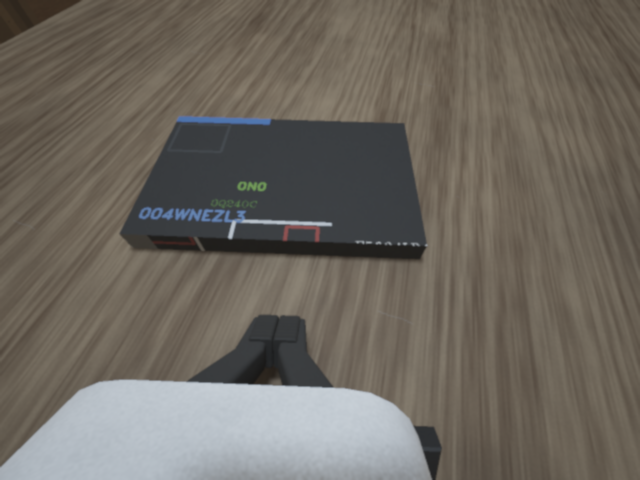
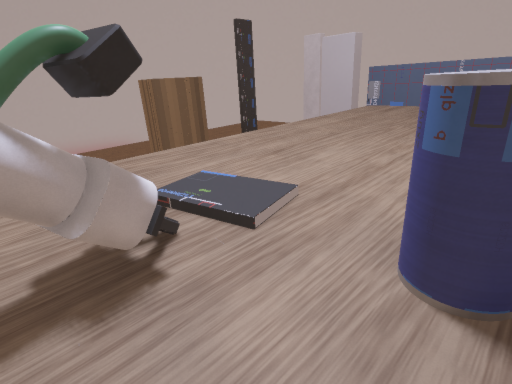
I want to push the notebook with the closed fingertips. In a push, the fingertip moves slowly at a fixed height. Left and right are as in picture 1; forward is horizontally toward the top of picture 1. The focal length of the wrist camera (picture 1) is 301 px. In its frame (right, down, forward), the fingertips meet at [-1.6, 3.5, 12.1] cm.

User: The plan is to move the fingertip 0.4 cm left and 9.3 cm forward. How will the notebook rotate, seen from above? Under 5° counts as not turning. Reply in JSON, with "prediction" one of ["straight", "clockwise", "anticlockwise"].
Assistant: {"prediction": "straight"}

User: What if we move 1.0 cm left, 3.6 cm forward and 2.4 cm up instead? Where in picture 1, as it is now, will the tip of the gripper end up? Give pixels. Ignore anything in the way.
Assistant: [254, 221]
